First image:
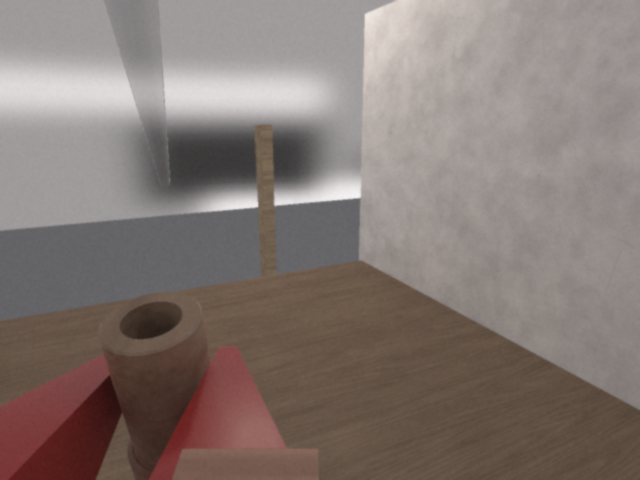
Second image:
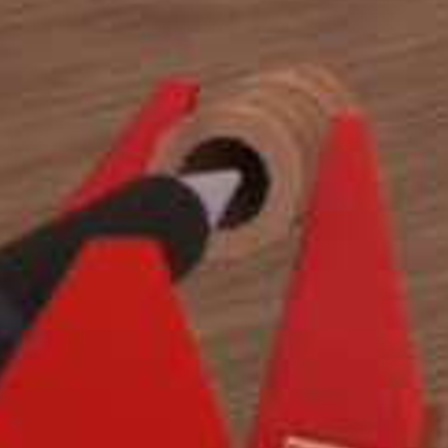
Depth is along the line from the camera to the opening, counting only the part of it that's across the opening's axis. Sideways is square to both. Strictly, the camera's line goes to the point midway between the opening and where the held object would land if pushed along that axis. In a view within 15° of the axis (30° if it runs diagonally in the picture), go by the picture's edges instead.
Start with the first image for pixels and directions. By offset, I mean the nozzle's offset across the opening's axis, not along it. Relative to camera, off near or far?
Far
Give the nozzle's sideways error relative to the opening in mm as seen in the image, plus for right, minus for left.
+6.6 mm
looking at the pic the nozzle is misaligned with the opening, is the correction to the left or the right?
to the left
